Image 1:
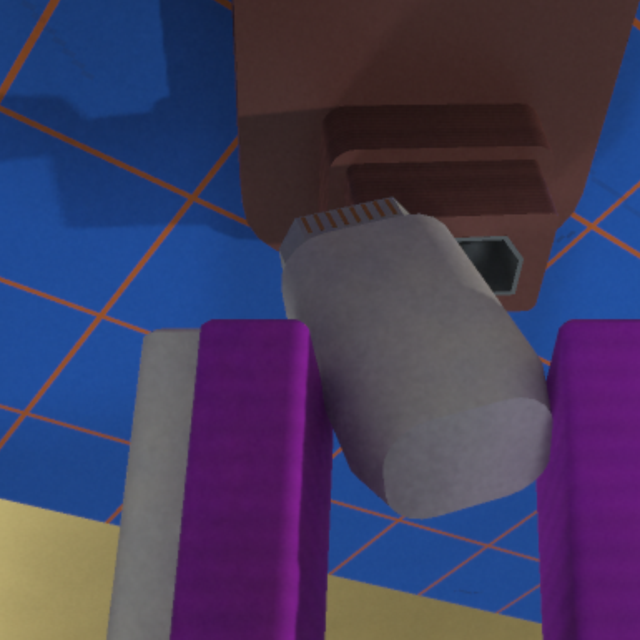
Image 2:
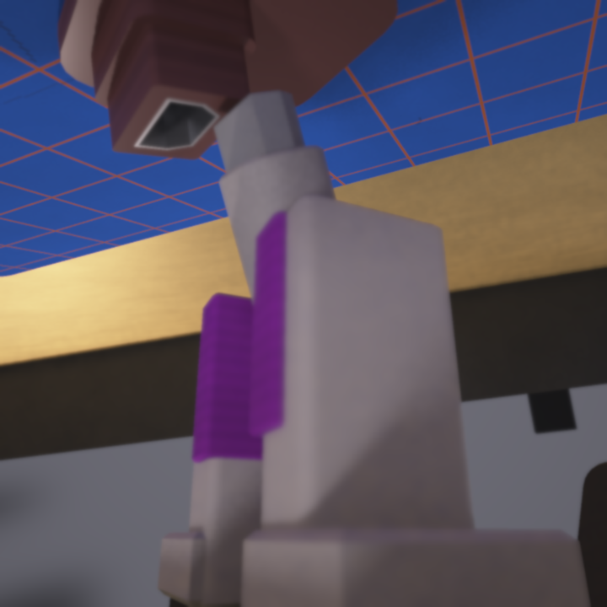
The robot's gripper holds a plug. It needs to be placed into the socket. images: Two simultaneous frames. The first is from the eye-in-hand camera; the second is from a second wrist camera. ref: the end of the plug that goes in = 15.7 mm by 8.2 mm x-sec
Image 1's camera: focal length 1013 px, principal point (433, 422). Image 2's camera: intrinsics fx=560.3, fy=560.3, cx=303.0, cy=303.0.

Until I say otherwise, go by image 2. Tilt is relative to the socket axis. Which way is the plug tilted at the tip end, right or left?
Left
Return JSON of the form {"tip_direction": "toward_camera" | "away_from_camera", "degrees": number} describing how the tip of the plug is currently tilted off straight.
{"tip_direction": "toward_camera", "degrees": 13}
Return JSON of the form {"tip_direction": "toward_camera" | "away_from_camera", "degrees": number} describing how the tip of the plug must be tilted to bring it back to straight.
{"tip_direction": "away_from_camera", "degrees": 13}
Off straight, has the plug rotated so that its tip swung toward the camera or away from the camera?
Toward the camera
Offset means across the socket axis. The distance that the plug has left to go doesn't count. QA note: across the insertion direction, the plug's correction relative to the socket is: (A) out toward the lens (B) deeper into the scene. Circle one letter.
B
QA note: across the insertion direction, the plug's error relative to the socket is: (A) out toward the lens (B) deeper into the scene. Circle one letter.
A
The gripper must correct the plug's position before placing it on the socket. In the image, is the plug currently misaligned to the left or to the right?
To the right
